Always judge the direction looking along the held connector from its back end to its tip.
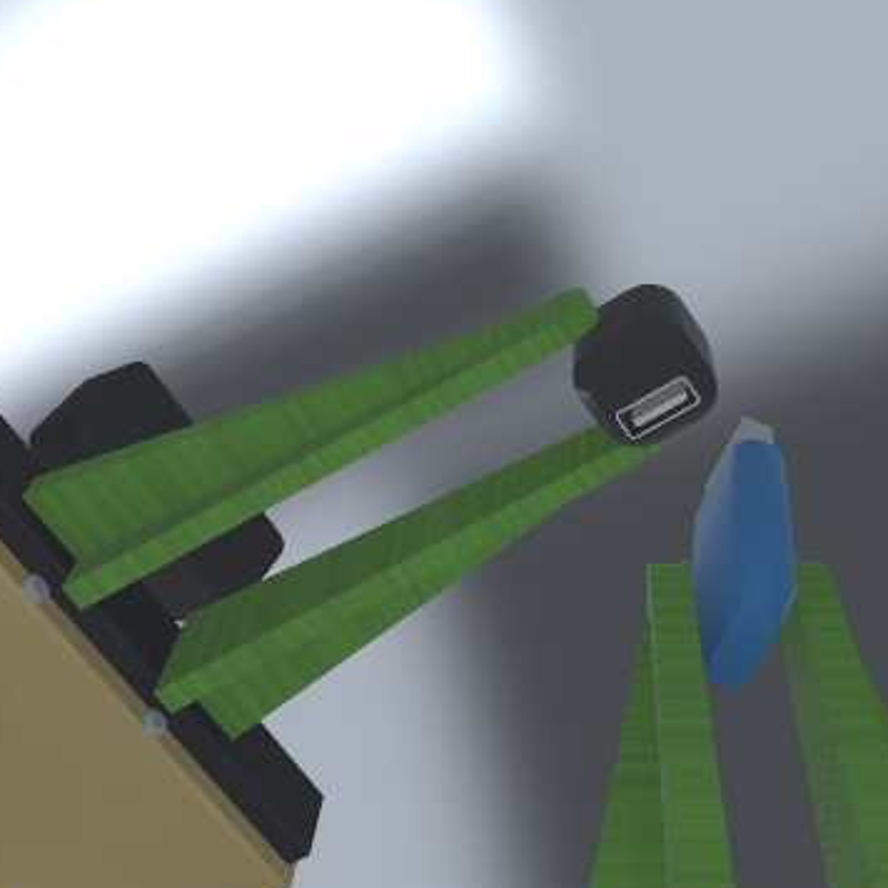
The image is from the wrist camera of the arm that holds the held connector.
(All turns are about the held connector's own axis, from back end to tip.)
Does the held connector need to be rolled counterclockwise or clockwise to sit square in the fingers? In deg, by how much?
25 degrees counterclockwise
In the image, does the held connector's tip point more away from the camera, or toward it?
away
